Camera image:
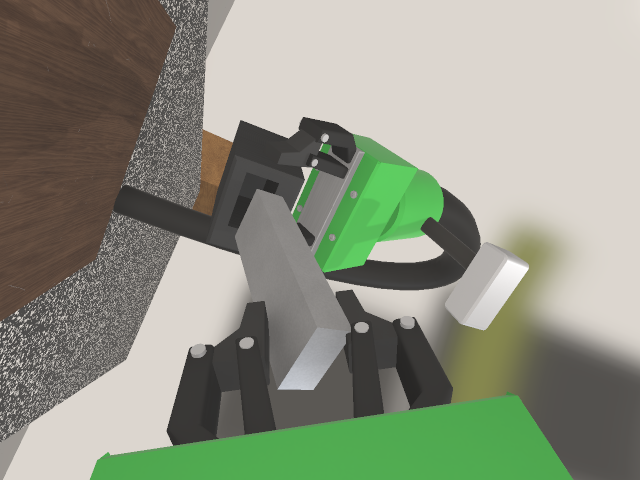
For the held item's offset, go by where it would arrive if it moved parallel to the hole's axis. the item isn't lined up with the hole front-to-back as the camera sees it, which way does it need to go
forward, toward the camera
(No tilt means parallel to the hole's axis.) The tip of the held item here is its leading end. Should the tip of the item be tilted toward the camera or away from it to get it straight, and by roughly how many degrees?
Away from the camera, 4°
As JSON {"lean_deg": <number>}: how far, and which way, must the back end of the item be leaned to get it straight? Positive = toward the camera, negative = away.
{"lean_deg": 4}
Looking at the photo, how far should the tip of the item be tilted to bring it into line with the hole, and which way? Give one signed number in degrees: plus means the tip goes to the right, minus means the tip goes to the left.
12°
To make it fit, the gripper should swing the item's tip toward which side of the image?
Right
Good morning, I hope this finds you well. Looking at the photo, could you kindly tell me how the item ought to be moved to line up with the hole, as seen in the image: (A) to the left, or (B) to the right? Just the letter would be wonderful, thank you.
A
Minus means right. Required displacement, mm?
2.9 mm
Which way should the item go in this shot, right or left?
It should go left.
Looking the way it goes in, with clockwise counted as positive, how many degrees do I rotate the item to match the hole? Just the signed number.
-4
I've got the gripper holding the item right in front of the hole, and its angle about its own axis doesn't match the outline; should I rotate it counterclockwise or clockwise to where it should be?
Rotate it 4° counterclockwise.
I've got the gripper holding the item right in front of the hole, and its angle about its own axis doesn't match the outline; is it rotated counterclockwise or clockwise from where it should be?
It's rotated 4° clockwise from where it should be.
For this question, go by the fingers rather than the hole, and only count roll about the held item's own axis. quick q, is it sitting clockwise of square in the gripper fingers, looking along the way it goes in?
yes
